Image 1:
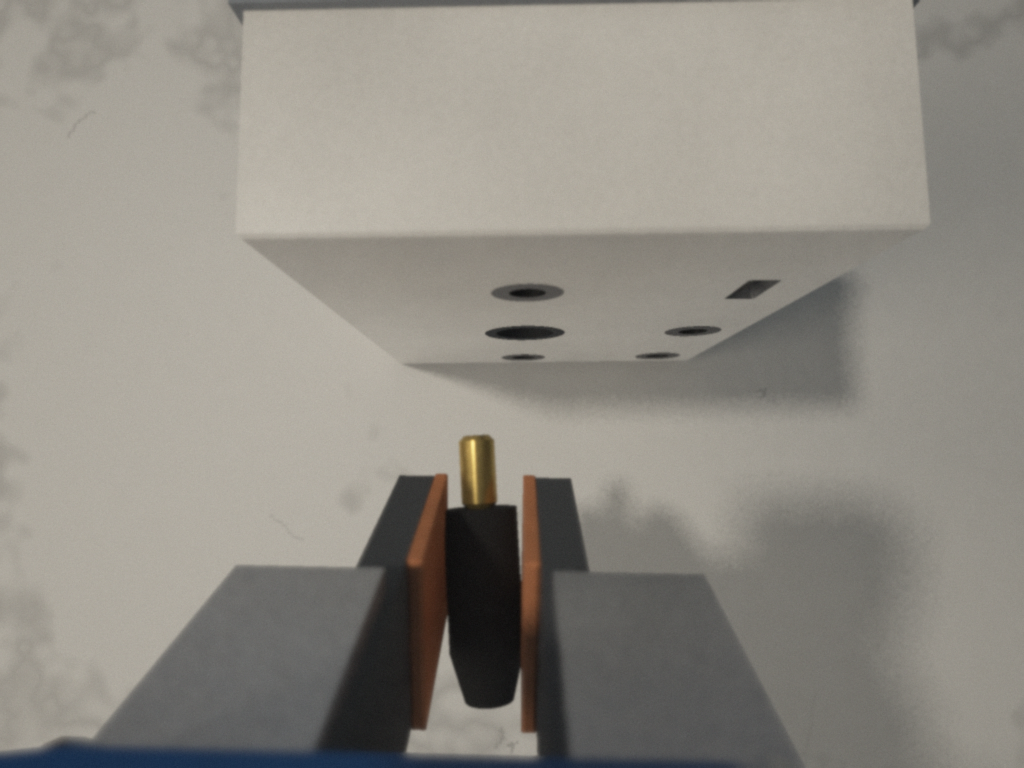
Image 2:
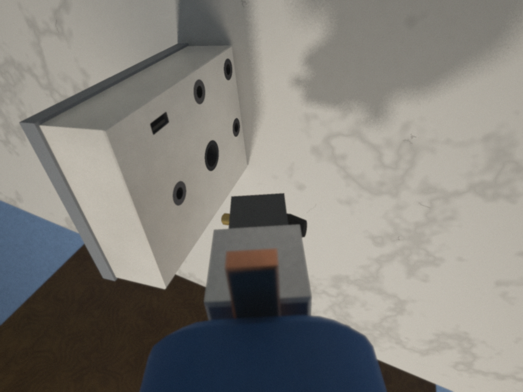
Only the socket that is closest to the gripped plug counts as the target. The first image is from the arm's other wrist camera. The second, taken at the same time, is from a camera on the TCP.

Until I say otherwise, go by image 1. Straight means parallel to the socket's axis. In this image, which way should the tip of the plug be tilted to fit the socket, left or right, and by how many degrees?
Right, 3 degrees

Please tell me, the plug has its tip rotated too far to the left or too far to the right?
Too far to the left.

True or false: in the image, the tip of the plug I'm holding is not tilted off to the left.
False

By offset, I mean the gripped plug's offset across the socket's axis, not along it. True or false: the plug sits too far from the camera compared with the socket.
False

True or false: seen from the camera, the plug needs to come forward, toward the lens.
False

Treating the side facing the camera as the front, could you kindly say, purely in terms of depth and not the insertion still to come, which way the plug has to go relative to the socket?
Toward the back

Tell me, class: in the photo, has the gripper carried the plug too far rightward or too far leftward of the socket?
It has carried it too far leftward.
